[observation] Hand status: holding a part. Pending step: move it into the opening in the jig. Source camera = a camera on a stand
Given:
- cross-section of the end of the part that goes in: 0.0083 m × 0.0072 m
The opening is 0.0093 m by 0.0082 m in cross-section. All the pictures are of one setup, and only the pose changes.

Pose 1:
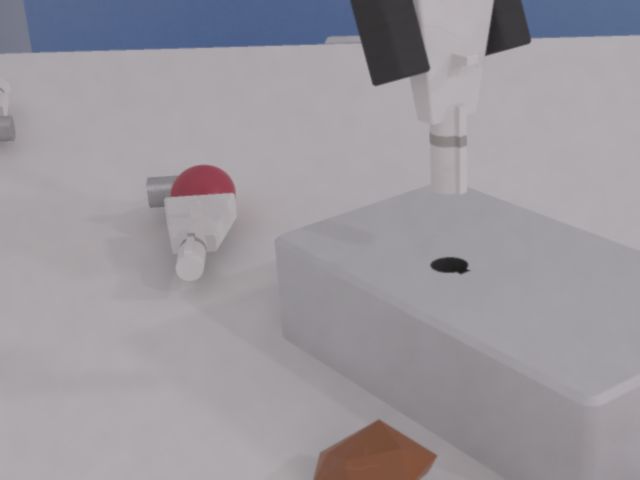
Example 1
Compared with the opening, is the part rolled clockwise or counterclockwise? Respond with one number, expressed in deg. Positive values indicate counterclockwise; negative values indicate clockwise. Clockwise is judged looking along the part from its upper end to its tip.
0
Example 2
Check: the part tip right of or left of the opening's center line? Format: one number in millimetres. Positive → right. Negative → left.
0.0
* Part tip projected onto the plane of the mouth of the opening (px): (449, 265)
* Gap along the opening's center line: 17.5 mm

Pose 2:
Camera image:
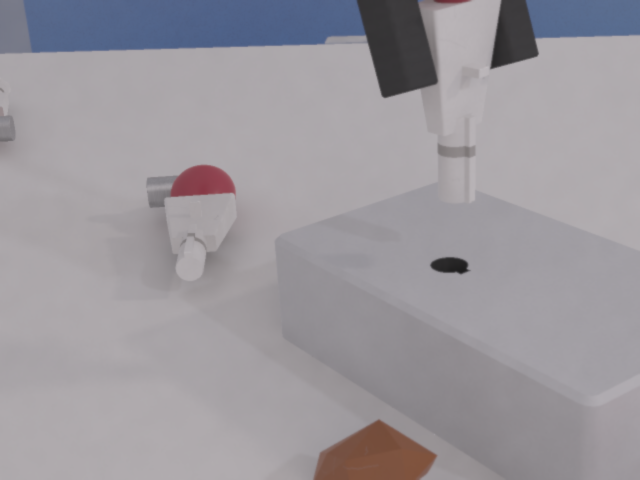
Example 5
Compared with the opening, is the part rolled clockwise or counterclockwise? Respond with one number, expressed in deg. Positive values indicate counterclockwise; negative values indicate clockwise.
7
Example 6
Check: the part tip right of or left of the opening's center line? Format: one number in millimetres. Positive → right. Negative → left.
1.4
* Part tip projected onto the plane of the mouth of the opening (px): (455, 256)
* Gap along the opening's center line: 13.9 mm
